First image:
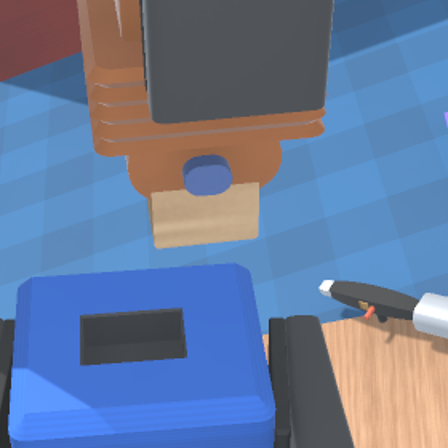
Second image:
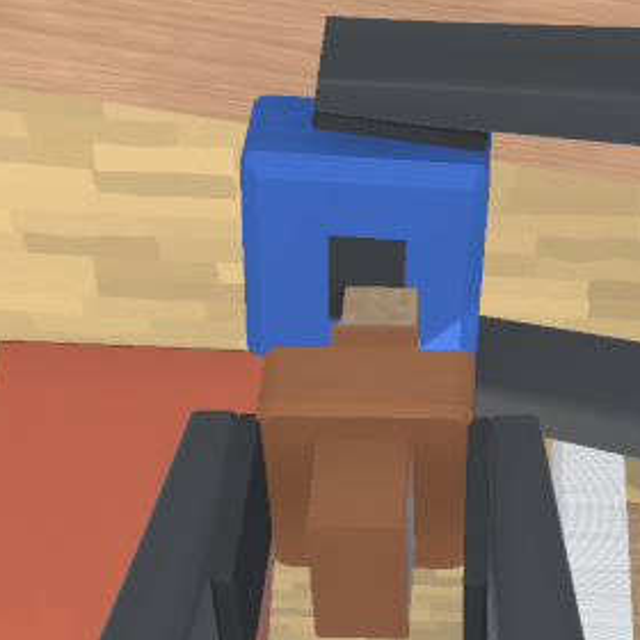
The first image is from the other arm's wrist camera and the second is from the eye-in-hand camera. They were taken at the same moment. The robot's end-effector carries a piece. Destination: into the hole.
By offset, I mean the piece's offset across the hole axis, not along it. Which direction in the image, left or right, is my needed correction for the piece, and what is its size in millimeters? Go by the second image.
Left, 2.8 mm
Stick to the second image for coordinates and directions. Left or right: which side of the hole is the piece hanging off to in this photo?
right
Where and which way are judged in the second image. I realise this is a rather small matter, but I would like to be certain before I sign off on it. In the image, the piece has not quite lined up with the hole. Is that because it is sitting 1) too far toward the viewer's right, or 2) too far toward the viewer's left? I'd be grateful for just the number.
1
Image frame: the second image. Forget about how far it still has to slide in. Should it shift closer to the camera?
No
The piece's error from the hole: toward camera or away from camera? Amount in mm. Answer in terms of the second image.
Toward camera, 10.0 mm.
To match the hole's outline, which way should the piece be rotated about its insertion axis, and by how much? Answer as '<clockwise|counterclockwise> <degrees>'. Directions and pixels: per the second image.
clockwise 3.3
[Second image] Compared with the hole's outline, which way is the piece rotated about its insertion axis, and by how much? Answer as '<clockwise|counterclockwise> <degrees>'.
counterclockwise 3.3
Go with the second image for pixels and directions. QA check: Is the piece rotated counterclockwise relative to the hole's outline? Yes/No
Yes
